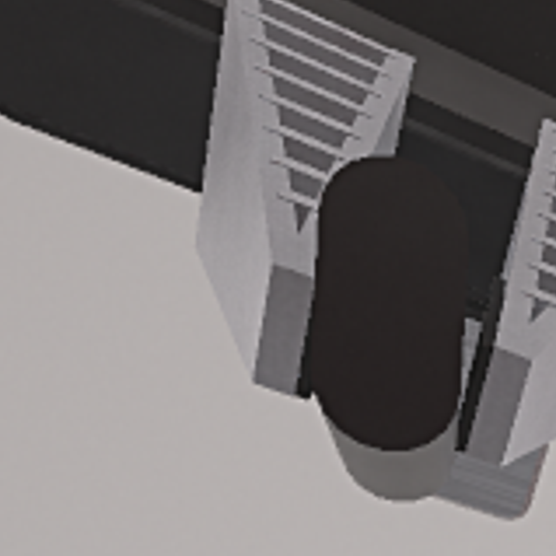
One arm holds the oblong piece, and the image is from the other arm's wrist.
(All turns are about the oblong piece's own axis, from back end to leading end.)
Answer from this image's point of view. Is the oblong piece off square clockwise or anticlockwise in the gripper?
Anticlockwise

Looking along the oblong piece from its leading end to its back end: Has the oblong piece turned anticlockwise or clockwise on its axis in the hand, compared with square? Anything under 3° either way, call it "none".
Anticlockwise
